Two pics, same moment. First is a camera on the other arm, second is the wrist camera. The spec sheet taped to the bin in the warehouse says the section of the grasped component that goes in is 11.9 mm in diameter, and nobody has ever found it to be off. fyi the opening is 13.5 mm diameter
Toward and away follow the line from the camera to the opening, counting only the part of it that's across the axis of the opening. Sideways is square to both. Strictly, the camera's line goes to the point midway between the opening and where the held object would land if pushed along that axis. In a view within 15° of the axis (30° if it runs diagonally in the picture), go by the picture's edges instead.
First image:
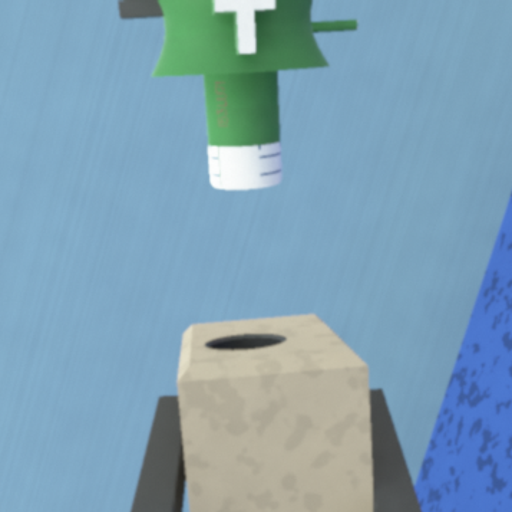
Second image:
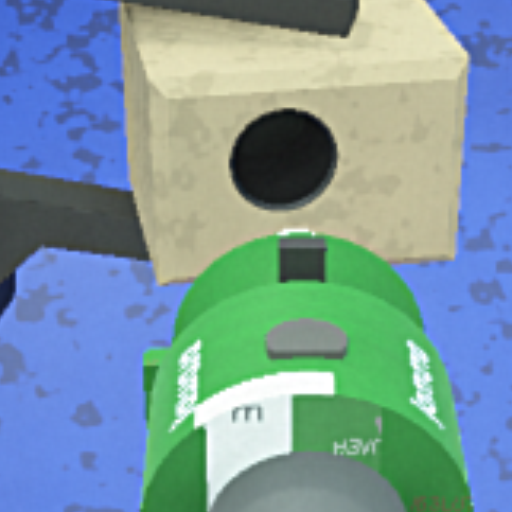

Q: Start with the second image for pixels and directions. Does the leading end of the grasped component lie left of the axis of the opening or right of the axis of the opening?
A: Left
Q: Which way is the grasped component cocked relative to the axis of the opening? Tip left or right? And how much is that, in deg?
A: Right, 9°
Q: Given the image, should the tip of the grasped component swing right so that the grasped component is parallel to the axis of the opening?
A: No
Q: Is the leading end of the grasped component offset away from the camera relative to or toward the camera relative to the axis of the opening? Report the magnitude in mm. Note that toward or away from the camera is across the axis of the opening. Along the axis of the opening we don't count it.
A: Away, 0.4 mm
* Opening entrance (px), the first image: (245, 341)
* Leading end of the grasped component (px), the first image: (246, 183)
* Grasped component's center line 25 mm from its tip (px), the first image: (237, 18)
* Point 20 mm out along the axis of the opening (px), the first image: (237, 229)
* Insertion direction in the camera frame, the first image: [0.07, 0.97, 0.21]
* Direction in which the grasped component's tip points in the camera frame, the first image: [0.05, 0.92, 0.38]
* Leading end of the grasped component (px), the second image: (295, 271)
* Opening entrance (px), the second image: (284, 161)
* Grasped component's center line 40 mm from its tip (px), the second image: (303, 461)
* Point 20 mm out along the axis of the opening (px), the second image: (314, 226)
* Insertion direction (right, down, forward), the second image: [-0.19, -0.55, 0.81]
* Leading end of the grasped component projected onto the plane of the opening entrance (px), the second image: (255, 177)
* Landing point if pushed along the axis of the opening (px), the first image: (258, 344)
